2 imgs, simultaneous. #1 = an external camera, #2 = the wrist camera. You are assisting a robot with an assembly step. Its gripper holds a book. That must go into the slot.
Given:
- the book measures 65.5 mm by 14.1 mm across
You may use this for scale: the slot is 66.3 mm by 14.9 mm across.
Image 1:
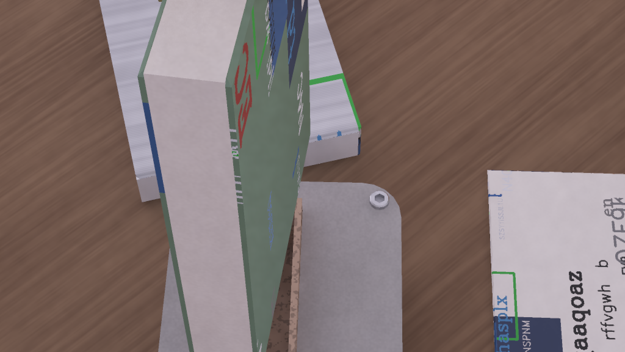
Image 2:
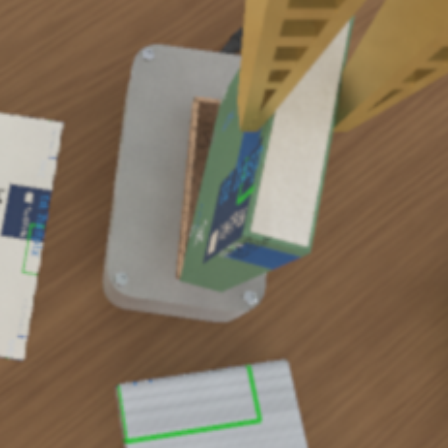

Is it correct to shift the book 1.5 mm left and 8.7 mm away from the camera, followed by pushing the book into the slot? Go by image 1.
Not yet. That move goes the wrong way. Tilt the book's upper end 3.8° toward the camera, pivoting on its bottom. Roll it 7.1° counterclockwise, as seen from its upper end. Move the book 1.5 mm left and 8.7 mm toward the camera. Then push it straight in.

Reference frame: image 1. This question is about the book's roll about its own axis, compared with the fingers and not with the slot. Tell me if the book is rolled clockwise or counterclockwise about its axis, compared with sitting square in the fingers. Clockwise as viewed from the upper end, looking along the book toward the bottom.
clockwise
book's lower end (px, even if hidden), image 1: (255, 246)
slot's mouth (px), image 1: (257, 324)
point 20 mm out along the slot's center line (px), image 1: (253, 283)
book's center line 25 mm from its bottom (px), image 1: (250, 178)
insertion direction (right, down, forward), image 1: [0.01, 0.55, 0.84]
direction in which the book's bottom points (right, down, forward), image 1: [0.01, 0.60, 0.80]
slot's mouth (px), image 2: (211, 185)
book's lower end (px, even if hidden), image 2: (220, 192)
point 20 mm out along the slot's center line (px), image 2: (222, 168)
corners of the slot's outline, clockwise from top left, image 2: (198, 100), (237, 106), (224, 277), (183, 271)
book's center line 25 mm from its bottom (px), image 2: (237, 174)
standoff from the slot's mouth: 21.2 mm
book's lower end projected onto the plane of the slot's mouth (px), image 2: (208, 208)
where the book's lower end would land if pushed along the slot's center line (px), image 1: (260, 290)

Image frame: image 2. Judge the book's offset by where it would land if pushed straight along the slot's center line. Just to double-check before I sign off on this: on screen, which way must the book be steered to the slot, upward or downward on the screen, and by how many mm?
Upward, 8.7 mm
